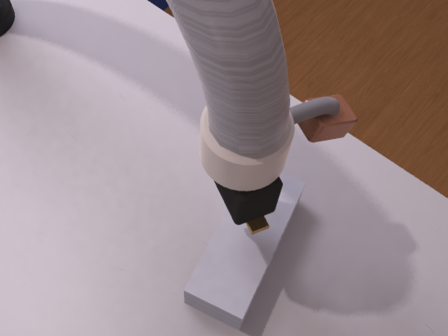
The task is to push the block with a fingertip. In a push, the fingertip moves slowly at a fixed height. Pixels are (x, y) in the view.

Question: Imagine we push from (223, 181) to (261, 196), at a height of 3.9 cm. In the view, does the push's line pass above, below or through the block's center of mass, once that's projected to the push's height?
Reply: Above it

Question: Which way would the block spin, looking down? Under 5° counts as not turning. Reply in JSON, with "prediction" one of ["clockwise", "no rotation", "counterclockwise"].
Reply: {"prediction": "clockwise"}
